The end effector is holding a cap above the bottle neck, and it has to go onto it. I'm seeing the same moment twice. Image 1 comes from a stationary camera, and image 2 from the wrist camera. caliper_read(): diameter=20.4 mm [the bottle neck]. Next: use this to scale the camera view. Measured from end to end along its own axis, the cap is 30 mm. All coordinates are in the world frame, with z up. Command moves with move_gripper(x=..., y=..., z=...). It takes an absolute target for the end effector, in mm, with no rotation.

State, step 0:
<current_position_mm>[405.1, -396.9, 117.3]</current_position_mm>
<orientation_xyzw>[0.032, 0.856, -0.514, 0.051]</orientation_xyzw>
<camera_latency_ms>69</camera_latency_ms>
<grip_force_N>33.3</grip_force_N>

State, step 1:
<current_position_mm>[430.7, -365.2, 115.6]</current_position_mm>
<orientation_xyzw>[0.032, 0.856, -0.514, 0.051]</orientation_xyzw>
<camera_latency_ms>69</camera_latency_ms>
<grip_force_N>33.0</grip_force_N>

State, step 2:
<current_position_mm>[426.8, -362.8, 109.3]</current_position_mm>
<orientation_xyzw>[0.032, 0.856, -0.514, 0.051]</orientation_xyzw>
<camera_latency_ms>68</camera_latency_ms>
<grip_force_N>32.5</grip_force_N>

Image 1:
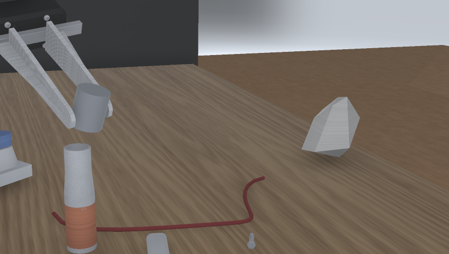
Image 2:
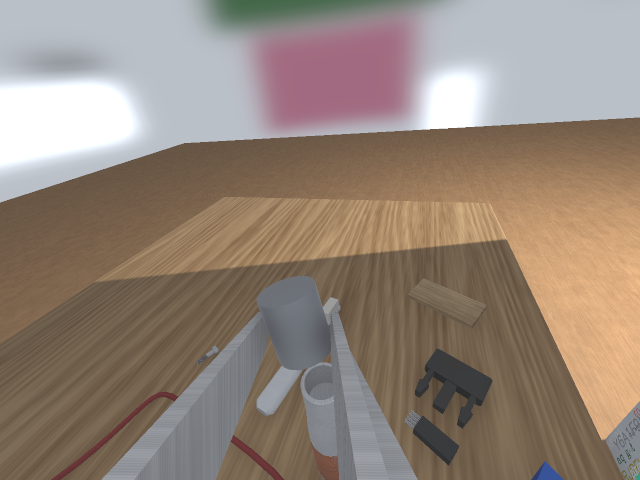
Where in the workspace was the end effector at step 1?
[430.7, -365.2, 115.6]
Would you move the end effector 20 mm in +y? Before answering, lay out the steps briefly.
Now at [426.8, -362.8, 109.3]
Move by [0.0, 20.0, 0.0]
x: 426.8 + 0.0 = 426.8
y: -362.8 + 20.0 = -342.8
z: 109.3 + 0.0 = 109.3
So: move_gripper(x=426.8, y=-342.8, z=109.3)
